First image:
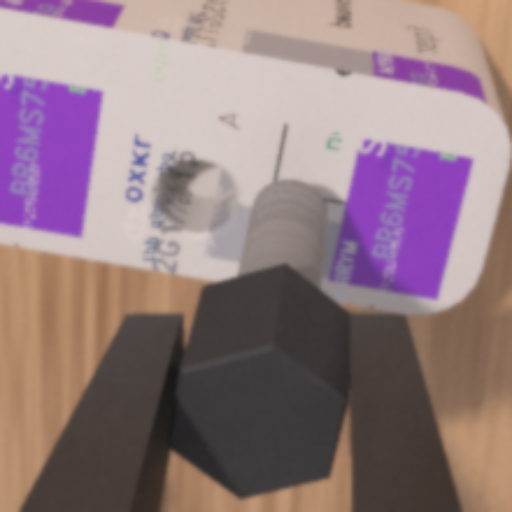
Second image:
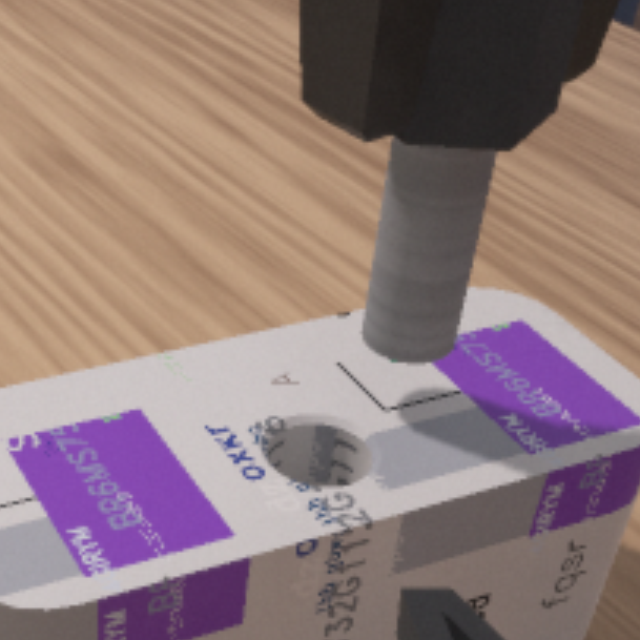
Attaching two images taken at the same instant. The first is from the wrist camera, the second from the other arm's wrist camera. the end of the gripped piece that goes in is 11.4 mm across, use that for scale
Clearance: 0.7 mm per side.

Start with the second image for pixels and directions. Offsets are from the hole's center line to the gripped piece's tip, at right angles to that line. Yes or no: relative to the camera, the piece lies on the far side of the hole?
Yes
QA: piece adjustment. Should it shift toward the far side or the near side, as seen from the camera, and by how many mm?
Near side, 13.4 mm
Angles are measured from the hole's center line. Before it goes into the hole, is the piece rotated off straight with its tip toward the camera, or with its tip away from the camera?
It's rotated with its tip away from the camera.
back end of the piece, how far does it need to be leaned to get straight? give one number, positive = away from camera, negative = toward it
+2°
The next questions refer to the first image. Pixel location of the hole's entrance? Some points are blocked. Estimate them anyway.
(196, 199)
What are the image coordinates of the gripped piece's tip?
(290, 212)
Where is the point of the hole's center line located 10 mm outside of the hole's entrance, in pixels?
(187, 233)
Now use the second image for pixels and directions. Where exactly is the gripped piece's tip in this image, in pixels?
(408, 336)
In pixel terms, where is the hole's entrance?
(320, 449)
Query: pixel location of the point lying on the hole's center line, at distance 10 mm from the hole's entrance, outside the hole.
(331, 379)
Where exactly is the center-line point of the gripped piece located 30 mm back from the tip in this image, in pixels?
(453, 98)
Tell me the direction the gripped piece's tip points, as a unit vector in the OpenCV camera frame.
[-0.02, 0.71, 0.71]
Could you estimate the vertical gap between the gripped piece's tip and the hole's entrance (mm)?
9.1 mm
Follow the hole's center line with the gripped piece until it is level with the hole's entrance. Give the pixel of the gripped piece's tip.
(395, 398)
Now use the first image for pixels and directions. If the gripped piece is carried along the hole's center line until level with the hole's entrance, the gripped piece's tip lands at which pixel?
(292, 183)
